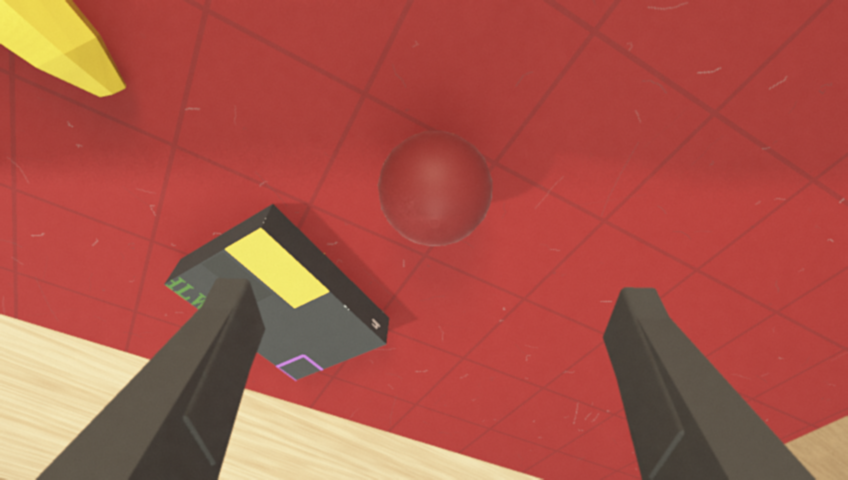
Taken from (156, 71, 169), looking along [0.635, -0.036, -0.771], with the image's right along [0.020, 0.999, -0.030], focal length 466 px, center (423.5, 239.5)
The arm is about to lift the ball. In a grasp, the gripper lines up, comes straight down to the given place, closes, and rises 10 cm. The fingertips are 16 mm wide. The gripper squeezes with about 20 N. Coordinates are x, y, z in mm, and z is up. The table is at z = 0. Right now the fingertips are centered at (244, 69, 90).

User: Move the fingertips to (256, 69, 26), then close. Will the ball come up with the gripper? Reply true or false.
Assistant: true
